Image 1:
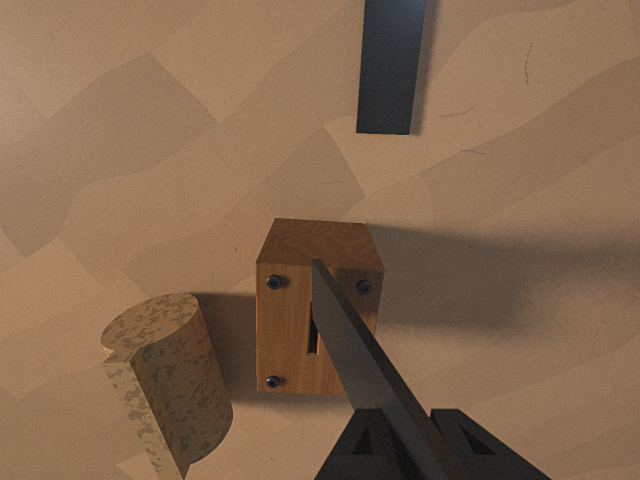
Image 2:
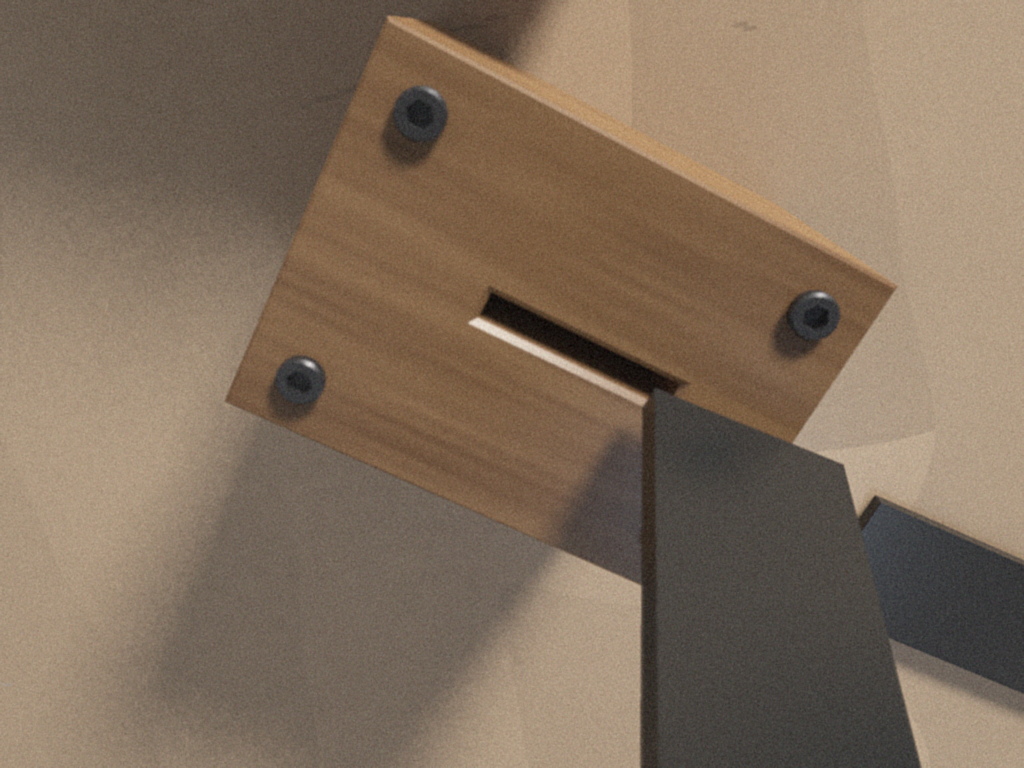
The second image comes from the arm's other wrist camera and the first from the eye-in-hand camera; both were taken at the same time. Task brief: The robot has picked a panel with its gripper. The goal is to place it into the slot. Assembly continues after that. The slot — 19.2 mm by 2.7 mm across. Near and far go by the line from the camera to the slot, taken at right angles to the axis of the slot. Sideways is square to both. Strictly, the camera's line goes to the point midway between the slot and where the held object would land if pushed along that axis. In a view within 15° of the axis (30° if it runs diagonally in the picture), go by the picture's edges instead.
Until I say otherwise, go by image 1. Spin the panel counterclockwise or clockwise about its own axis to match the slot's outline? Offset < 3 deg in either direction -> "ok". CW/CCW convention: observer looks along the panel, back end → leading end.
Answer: clockwise
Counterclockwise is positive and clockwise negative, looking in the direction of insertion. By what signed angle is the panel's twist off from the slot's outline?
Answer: +4°
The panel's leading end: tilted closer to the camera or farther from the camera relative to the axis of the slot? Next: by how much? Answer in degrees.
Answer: farther, 1 deg
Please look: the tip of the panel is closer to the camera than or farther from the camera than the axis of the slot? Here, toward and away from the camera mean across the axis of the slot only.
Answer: closer
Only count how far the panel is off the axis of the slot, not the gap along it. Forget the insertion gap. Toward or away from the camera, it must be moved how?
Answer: Away from the camera
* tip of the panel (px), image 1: [315, 288]
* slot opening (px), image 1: [314, 329]
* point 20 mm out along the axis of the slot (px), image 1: [312, 383]
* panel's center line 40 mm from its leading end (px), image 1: [383, 413]
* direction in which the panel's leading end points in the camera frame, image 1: [-0.30, -0.34, 0.89]
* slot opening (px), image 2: [581, 353]
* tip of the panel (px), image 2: [743, 434]
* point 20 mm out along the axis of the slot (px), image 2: [600, 450]
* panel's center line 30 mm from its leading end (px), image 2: [783, 740]
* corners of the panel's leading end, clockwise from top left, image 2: [654, 386], [843, 462], [828, 480], [642, 405]
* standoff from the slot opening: 2 mm
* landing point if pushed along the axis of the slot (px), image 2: [737, 424]
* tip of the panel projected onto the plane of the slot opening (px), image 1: [315, 284]
